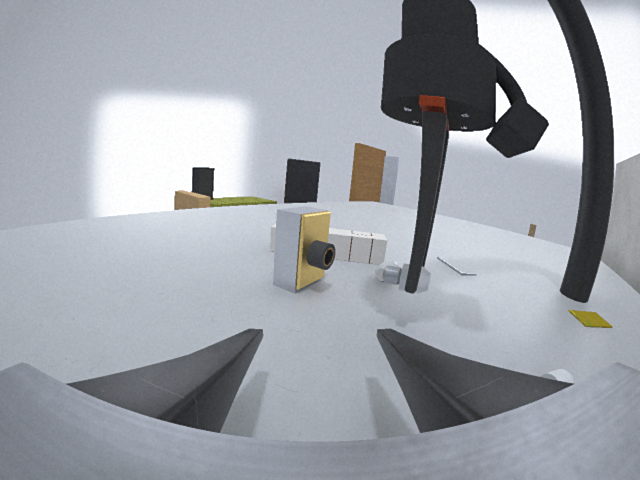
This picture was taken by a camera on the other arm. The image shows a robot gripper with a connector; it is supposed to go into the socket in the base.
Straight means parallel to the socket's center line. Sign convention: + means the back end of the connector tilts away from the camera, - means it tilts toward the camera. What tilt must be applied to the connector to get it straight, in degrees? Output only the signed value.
-8
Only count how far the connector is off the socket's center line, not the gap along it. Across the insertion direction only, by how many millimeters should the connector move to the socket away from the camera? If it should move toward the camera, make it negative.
+5.3 mm
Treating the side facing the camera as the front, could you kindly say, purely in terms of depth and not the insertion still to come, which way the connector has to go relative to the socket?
Toward the back
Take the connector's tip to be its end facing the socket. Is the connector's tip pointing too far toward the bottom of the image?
Yes
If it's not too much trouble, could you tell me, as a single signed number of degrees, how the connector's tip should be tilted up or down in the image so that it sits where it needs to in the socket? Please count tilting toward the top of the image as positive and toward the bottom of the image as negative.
+5°
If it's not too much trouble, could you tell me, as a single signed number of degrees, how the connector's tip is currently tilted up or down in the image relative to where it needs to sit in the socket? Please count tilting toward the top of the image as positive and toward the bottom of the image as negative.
-5°
